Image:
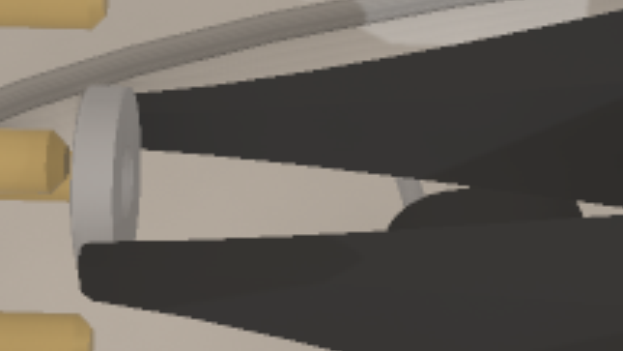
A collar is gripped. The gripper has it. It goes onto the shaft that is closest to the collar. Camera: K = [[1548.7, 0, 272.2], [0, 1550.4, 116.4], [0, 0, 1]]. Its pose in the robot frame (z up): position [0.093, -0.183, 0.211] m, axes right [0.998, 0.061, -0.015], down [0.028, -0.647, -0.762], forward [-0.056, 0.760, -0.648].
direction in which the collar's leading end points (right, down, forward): [-1.00, -0.03, 0.06]
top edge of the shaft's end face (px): (67, 145)
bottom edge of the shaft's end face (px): (66, 179)
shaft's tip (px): (67, 162)
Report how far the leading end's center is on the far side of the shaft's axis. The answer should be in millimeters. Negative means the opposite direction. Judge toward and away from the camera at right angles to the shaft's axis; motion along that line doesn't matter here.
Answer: 2
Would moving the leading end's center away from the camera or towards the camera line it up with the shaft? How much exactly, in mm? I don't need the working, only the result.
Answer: 2 mm towards
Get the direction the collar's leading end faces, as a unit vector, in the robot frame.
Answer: [-1.00, 0.00, 0.00]
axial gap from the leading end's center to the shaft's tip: 2 mm
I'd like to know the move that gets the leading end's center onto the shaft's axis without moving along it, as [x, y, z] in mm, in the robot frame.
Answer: [0.0, 0.1, 2.7]
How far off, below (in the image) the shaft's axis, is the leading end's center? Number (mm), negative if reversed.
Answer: 2
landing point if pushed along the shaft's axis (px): (69, 179)
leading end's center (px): (87, 179)
